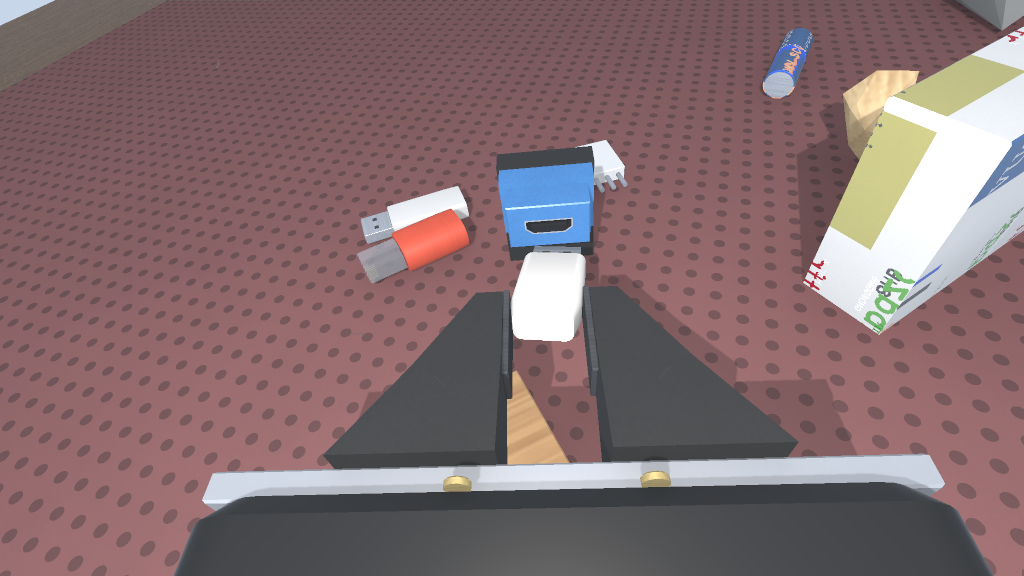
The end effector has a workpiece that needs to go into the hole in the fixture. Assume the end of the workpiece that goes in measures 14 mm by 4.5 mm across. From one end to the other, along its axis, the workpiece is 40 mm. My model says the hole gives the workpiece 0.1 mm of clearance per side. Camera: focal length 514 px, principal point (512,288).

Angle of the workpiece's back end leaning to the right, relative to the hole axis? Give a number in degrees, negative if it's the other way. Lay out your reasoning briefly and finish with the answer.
Tip at (557,252)
30 mm back along its center line: (547,304)
If it were straight, that would be at (563,332)
The difference has a component of 14.3 px to the left
At about 3.86 px/mm, that's 14.3 / 3.86 = 3.7 mm
Its back end leans asin(3.7 / 30) = 7° that way, so its tip points to the right
So: -7
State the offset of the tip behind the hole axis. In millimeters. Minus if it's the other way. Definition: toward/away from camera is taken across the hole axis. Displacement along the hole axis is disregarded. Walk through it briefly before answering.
Tip at (557,252), hole at (548,226)
Gap along the axis ≈ 10.6 mm
Pushed straight in, it lands at (556,229)
Its miss has a component of 3.9 px away from the viewer
Scale that way ≈ 2.38 px/mm
Offset = 3.9 / 2.38 = 1.6 mm
So: +1.6
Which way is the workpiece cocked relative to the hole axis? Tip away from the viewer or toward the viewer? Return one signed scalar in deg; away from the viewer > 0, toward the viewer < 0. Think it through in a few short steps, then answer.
Tip at (557,252)
30 mm back along its center line: (547,304)
If it were straight, that would be at (563,332)
The difference has a component of 23.0 px toward the viewer
At about 2.4 px/mm, that's 23.0 / 2.4 = 9.6 mm
Its back end leans asin(9.6 / 30) = 19° that way, so its tip points away from the viewer
So: +19
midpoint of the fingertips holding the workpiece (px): (546,302)
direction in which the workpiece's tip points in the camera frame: [0.17, -0.49, 0.85]
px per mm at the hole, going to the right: 3.2
